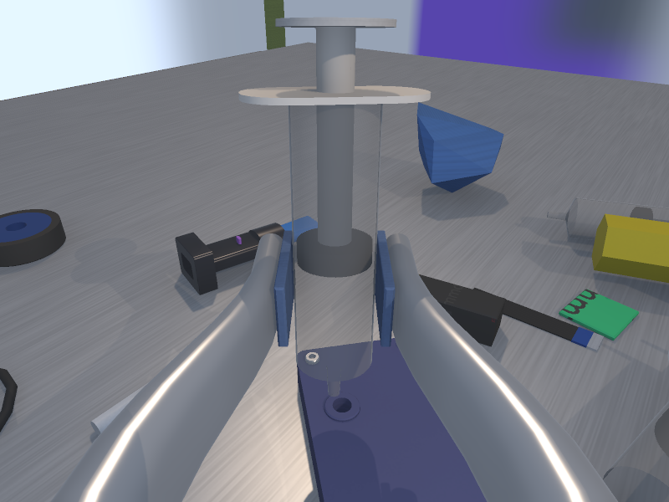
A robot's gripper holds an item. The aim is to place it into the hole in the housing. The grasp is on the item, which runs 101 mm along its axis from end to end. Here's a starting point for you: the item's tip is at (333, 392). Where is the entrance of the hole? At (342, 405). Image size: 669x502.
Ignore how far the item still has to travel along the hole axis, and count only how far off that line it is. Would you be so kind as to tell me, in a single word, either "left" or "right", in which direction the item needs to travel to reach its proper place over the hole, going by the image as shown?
right
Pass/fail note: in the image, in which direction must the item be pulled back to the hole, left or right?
Right
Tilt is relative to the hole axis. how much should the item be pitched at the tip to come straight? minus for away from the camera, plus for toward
-8°
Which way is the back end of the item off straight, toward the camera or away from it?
Away from the camera, by 8°.
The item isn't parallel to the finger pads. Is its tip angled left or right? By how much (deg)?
0°
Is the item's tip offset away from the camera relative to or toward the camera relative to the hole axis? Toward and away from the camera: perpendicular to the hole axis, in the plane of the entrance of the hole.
toward
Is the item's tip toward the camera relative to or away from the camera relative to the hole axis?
toward
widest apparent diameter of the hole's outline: 19 px
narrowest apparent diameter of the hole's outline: 15 px
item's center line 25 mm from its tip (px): (334, 321)
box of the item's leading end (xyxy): [328, 389, 339, 396]
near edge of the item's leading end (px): (333, 396)
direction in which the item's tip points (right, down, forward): [-0.01, 0.92, 0.40]
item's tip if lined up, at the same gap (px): (342, 378)
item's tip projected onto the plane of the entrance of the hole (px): (333, 419)
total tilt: 8°
